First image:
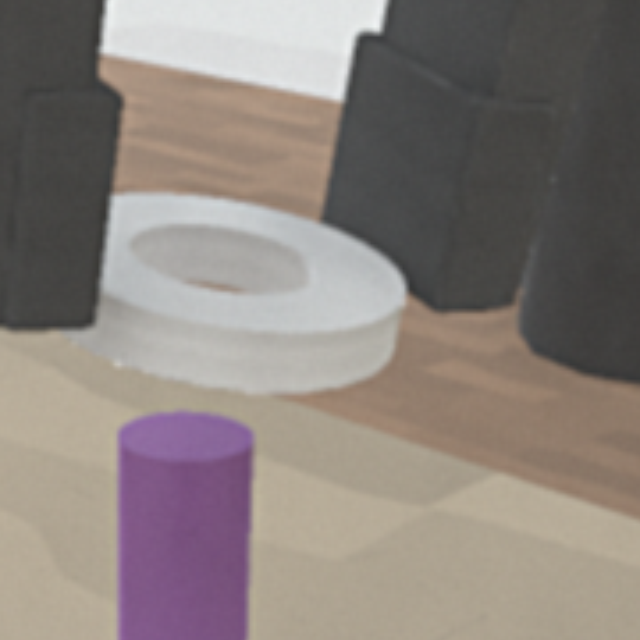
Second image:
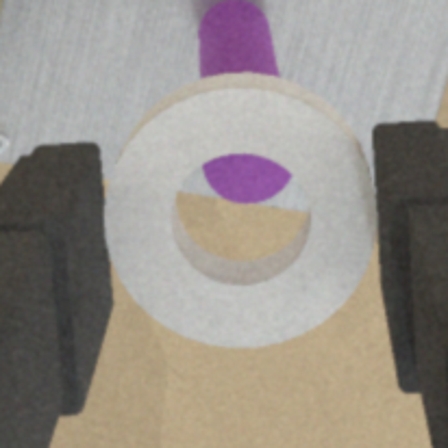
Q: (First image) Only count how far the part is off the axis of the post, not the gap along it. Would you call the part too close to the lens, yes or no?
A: Yes
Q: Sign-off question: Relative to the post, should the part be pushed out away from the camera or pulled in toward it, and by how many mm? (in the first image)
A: Out away from the camera, 1.7 mm
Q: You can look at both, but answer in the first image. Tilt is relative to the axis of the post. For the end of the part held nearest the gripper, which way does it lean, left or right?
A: right
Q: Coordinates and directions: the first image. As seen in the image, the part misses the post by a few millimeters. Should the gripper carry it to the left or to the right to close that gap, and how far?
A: To the left, 2.8 mm
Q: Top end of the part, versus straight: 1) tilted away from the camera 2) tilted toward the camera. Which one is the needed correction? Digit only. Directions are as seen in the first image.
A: 1
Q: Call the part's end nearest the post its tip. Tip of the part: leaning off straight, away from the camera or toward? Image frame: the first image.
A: Away
